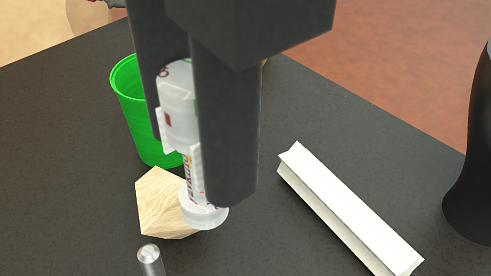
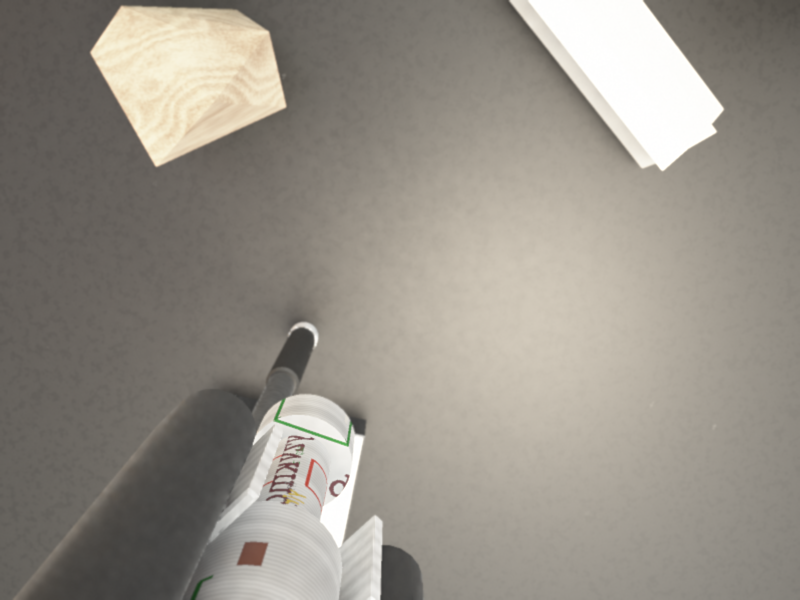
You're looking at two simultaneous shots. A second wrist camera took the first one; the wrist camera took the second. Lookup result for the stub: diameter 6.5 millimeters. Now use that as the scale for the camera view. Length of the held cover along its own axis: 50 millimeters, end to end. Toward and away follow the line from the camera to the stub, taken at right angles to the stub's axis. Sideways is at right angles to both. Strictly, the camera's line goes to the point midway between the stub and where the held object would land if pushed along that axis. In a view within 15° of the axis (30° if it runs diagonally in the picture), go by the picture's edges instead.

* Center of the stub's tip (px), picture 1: (147, 250)
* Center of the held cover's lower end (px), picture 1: (205, 210)
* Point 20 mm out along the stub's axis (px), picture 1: (135, 210)
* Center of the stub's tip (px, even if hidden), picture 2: (221, 516)
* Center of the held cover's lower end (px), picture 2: (307, 439)
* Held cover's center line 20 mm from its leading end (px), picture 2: (287, 505)
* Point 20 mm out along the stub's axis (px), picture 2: (185, 594)
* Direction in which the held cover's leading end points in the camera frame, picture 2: [-0.01, -0.22, 0.98]
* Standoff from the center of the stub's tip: 3 mm
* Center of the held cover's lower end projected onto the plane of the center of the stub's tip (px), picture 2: (309, 431)
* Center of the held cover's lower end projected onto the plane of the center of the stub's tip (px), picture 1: (205, 215)
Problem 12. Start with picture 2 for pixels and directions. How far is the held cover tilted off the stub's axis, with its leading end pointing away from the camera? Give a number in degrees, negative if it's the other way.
0
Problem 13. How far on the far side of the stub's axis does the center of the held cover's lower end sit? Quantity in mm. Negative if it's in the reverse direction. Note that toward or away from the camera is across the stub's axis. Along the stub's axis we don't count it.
-19
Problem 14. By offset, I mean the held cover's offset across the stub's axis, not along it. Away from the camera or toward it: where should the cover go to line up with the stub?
Away from it
